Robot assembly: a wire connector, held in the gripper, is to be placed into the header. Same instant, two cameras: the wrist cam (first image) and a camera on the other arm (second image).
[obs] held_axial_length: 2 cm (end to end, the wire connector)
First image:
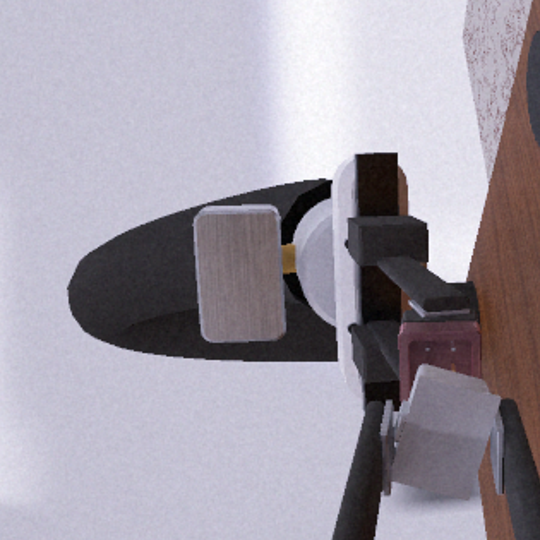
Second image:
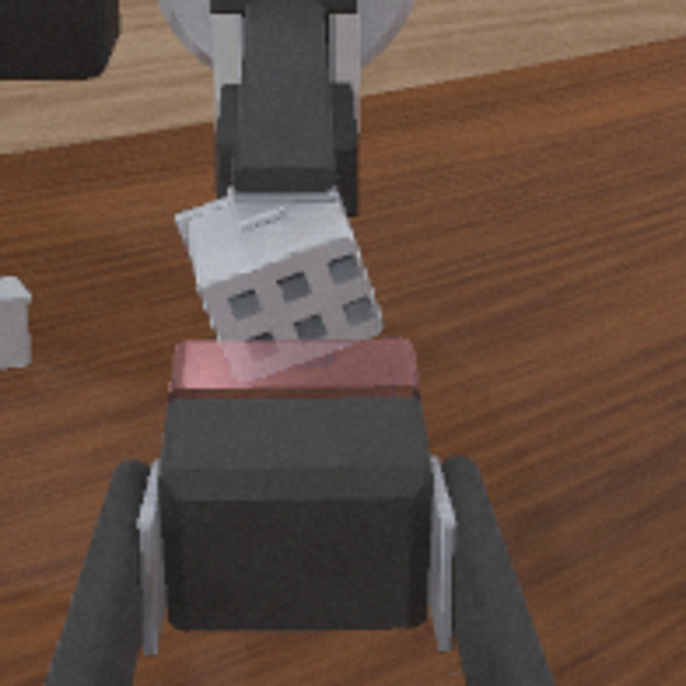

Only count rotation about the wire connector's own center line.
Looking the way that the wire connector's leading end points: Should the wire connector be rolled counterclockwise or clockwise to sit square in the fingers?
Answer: counterclockwise
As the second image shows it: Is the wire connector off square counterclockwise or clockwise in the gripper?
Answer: counterclockwise
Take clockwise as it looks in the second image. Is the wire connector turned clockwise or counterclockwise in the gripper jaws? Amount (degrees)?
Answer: counterclockwise, 17.4°
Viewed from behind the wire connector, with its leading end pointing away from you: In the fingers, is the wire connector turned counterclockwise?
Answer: no
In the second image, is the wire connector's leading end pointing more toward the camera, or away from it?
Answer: toward
